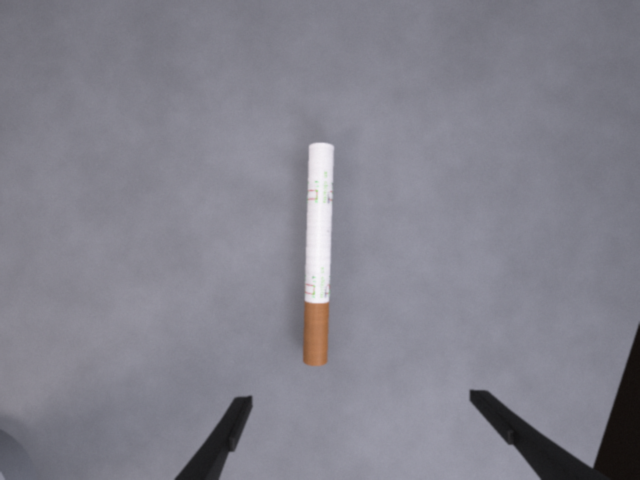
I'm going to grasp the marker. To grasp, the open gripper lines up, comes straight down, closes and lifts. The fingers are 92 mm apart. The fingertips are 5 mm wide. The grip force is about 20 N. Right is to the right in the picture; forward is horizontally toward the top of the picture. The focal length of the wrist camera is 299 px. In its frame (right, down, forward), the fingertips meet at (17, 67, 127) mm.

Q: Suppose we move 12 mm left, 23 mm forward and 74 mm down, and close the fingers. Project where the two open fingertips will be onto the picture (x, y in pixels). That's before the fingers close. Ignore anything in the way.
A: (260, 305) and (397, 301)

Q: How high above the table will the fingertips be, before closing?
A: 3 mm

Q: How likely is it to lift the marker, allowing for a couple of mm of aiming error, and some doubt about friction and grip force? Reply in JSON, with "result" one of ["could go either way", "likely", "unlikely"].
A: {"result": "likely"}
